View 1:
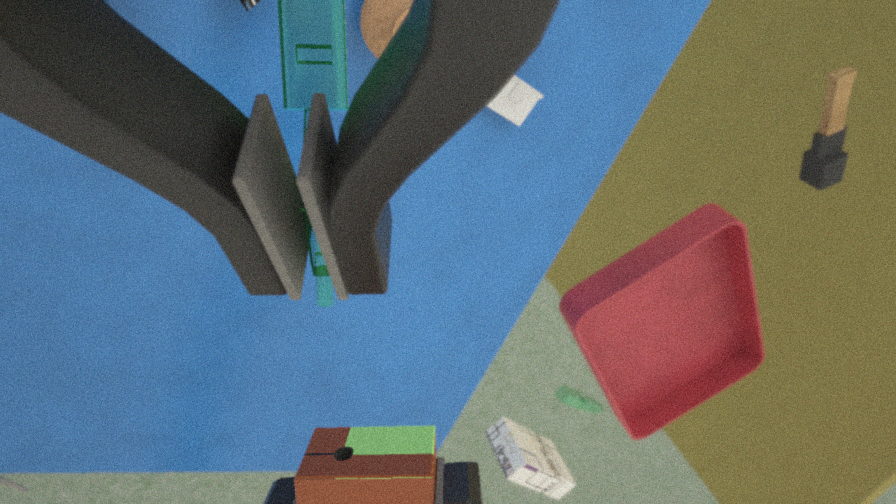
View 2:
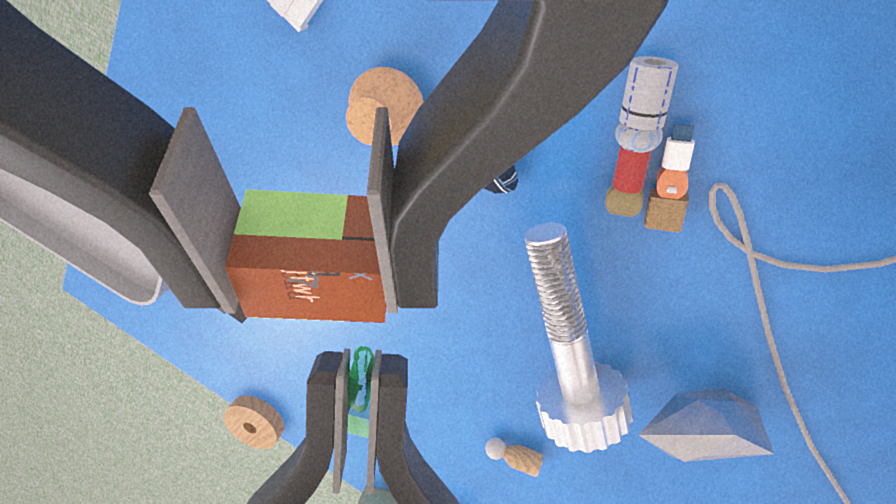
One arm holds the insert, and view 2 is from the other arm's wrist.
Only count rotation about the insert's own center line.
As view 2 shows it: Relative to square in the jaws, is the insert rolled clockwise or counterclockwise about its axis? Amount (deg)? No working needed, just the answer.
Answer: clockwise, 12 deg

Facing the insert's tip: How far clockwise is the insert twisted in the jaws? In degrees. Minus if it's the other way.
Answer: 12

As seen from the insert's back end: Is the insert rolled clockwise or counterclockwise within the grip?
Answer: counterclockwise

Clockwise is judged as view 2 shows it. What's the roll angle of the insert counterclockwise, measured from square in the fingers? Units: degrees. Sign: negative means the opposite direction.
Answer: -12
